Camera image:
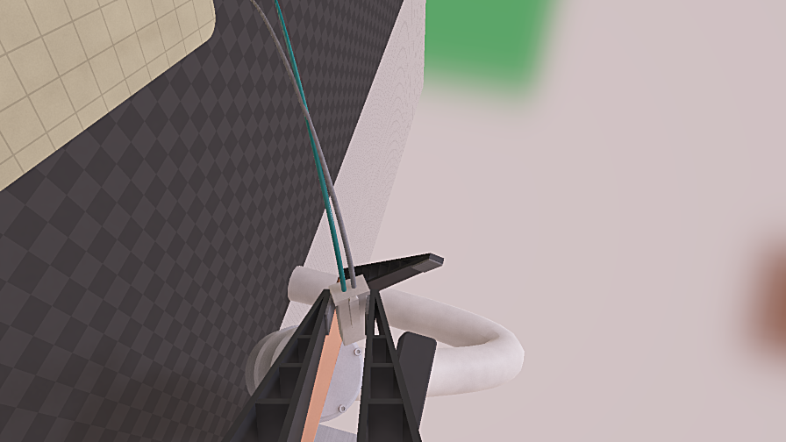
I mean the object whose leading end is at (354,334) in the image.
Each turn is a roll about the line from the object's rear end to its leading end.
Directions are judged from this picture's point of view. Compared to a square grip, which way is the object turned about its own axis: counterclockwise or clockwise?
counterclockwise

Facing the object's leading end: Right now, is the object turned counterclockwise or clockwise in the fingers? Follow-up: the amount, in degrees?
22° clockwise
